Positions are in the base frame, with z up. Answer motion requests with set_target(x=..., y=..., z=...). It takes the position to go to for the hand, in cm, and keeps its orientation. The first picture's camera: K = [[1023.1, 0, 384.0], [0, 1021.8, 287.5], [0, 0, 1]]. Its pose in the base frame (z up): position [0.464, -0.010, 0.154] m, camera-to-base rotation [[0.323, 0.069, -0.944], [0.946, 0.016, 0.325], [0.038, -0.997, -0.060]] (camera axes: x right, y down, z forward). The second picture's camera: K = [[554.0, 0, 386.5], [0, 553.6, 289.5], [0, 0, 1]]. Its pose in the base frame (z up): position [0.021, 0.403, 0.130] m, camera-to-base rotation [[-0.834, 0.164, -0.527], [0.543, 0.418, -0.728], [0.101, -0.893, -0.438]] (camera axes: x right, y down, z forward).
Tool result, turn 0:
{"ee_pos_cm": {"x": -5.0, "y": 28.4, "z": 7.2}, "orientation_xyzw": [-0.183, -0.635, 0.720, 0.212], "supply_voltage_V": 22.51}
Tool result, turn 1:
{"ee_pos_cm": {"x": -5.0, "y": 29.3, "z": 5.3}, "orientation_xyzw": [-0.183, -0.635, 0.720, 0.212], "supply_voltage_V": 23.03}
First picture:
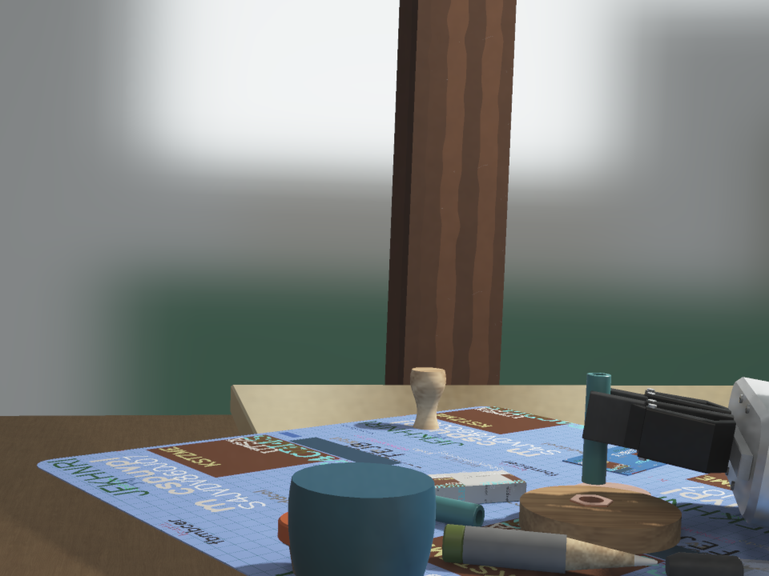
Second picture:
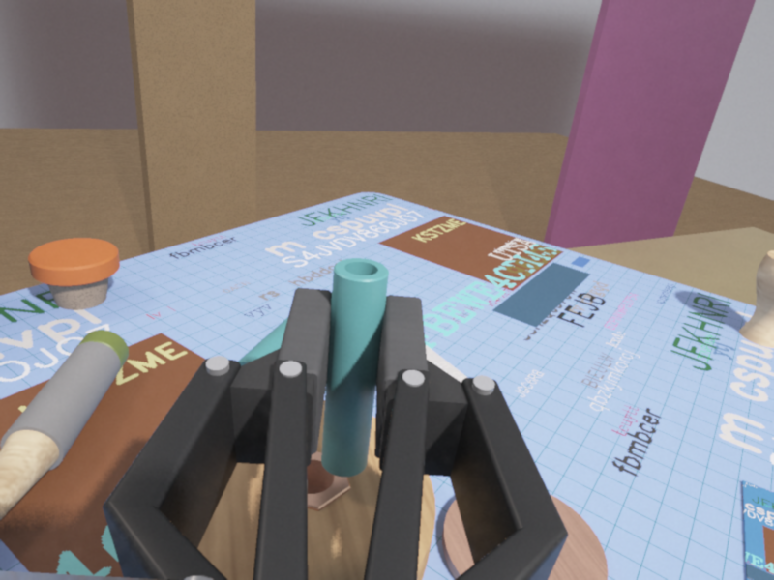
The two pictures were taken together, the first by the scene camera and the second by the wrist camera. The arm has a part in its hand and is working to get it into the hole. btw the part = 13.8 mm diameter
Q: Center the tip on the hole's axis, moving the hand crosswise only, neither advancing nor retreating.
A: set_target(x=-4.2, y=28.7, z=5.3)
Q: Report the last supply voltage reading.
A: 23.03 V
